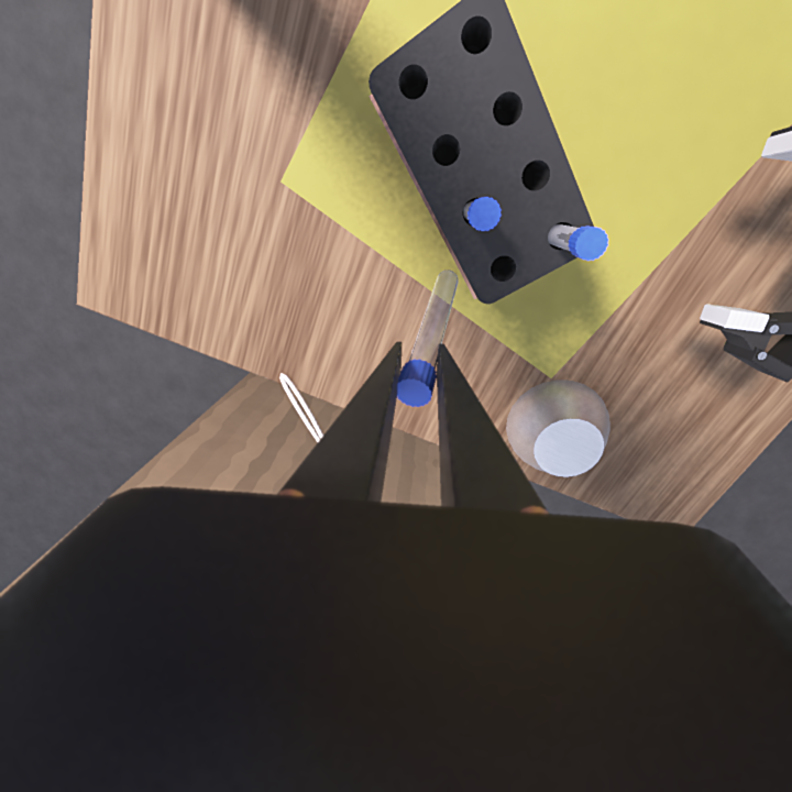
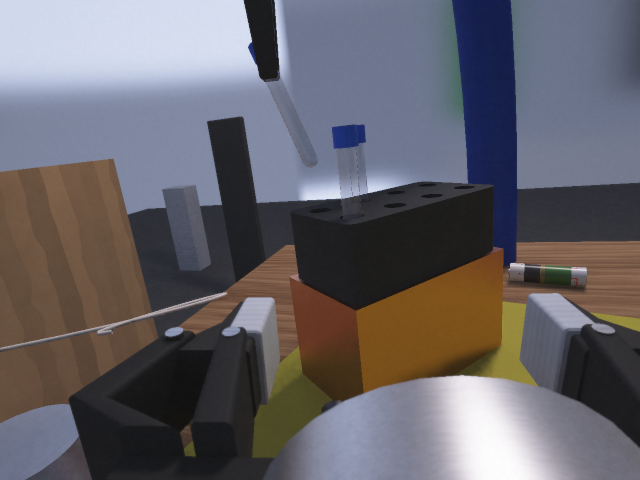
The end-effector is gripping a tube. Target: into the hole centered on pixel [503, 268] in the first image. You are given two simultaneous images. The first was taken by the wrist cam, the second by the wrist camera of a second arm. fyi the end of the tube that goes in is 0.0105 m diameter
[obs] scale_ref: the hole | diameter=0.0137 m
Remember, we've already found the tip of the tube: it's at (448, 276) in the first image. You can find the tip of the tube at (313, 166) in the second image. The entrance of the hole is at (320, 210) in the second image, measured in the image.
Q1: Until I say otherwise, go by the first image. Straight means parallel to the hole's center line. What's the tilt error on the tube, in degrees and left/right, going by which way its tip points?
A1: 8.1° right

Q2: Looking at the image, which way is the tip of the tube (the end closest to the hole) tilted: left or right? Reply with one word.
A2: right

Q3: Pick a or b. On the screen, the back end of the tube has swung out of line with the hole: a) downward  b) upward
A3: a
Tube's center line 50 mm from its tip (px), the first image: (431, 332)
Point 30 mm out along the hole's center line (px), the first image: (511, 277)
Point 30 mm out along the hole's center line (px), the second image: (314, 162)
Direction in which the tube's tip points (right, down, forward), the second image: [0.42, 0.90, 0.12]
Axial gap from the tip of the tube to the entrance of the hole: 25.0 mm
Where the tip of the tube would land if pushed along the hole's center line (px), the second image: (317, 202)
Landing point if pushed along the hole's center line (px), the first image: (448, 269)

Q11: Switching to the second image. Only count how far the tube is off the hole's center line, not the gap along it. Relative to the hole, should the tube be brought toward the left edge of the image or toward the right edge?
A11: It should be brought toward the right edge.

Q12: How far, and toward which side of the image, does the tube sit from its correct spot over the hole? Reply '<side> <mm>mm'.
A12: left 1.2mm

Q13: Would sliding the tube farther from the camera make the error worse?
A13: Yes

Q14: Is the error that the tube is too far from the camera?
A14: Yes
